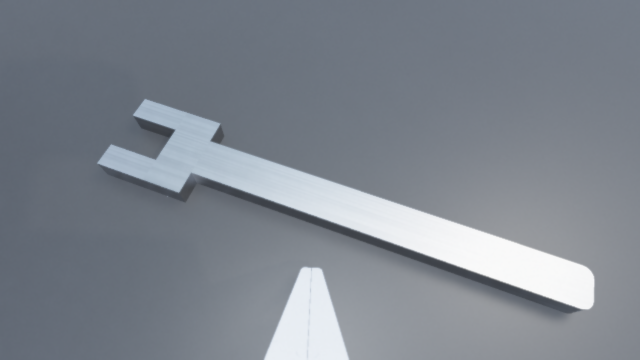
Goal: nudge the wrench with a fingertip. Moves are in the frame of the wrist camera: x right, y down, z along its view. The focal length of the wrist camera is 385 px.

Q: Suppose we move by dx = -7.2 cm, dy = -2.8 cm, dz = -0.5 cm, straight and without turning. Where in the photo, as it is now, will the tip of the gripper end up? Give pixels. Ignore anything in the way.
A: (77, 184)

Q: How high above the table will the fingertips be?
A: 2.0 cm

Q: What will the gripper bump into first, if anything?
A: Nothing

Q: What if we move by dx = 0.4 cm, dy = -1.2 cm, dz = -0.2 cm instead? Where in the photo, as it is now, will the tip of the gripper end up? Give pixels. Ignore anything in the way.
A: (322, 234)

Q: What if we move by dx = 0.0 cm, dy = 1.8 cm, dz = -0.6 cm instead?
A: (310, 334)
